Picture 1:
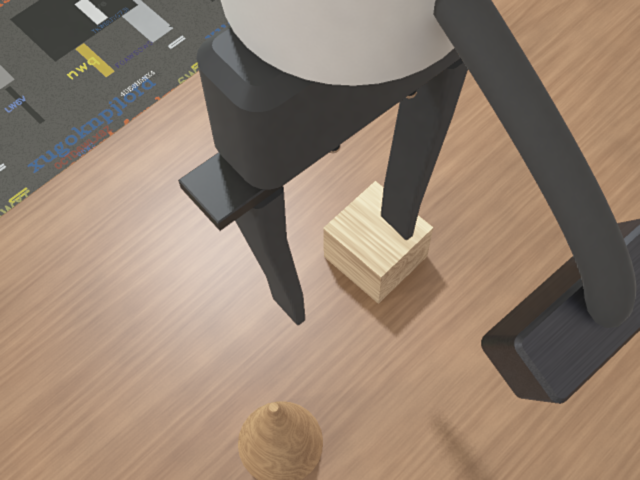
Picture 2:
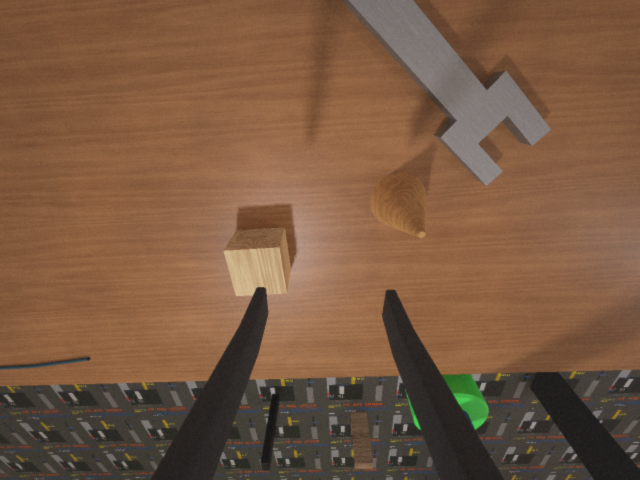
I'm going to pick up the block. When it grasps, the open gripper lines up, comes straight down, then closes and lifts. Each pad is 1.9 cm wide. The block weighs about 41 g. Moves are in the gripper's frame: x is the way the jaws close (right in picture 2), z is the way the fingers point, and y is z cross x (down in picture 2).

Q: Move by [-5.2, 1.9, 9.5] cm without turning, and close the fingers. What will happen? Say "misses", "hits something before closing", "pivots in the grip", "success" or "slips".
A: success
